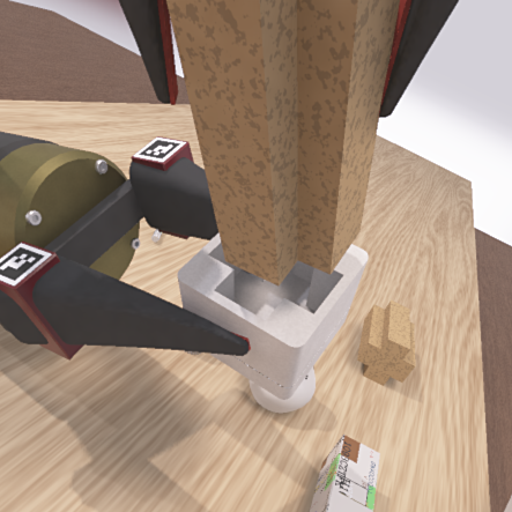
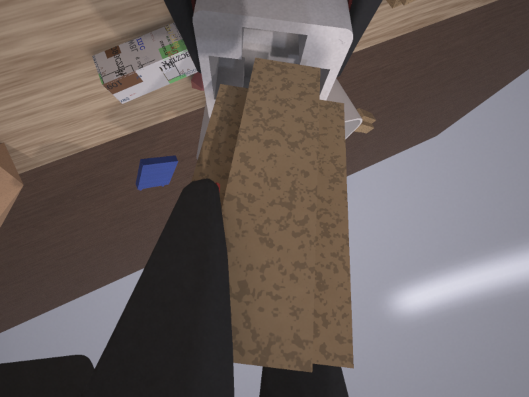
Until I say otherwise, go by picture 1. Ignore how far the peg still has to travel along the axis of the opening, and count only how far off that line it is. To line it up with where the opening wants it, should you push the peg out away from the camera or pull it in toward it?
Pull in

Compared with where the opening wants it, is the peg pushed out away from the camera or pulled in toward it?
Pushed out

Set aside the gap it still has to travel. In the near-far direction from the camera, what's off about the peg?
It's too far from the camera.

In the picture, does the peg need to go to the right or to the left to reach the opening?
It needs to go to the left.

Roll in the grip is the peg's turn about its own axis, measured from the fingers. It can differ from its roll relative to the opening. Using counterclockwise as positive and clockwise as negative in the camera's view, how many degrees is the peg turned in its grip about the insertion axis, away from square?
-31°

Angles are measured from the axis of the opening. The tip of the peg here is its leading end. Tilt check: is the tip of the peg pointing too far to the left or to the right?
right

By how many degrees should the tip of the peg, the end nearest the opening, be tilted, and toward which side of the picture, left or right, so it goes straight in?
7° to the left

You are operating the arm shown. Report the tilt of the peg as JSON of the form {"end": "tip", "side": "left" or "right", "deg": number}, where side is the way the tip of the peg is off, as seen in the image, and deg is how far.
{"end": "tip", "side": "right", "deg": 7}

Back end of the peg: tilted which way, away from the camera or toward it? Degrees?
Toward the camera, 3°

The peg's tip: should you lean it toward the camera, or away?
toward

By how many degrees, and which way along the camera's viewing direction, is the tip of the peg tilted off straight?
3° away from the camera
